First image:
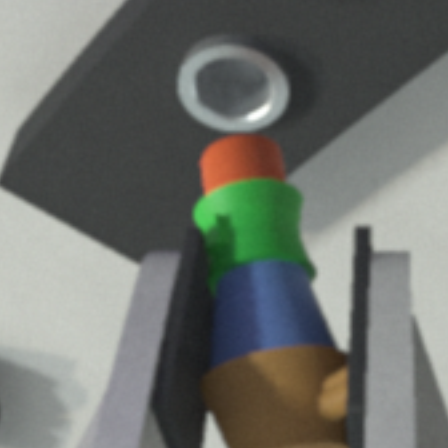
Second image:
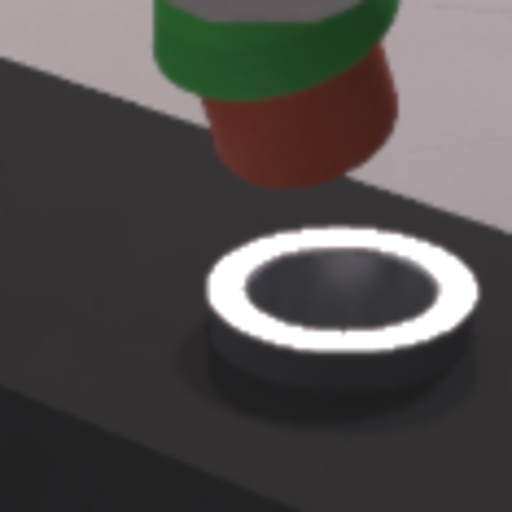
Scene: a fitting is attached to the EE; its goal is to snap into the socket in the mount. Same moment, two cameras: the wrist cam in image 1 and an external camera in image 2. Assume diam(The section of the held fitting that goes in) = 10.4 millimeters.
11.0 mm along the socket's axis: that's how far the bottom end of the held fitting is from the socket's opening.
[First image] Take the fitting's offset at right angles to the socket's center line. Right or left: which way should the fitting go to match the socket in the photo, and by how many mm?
Left, 3 mm
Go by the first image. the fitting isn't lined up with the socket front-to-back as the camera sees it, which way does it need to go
forward, toward the camera
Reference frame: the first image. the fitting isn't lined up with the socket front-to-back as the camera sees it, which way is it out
back, away from the camera
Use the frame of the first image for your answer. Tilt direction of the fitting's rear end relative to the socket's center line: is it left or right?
Right
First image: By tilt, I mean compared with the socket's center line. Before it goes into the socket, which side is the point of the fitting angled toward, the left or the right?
It's angled toward the left.
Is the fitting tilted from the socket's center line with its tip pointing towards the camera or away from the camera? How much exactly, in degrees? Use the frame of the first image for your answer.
Towards, 12 degrees
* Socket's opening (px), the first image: (232, 90)
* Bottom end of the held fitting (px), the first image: (241, 155)
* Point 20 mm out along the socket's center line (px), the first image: (212, 193)
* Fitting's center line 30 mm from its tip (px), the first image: (276, 372)
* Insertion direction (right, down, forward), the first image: [0.00, -0.80, 0.60]
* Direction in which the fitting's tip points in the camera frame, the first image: [-0.21, -0.91, 0.35]
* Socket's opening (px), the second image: (341, 288)
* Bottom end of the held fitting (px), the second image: (309, 129)
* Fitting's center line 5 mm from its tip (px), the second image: (288, 60)
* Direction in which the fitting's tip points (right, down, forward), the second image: [0.31, 0.74, 0.59]
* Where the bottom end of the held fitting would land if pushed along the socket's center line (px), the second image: (307, 307)
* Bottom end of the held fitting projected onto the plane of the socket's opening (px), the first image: (250, 101)
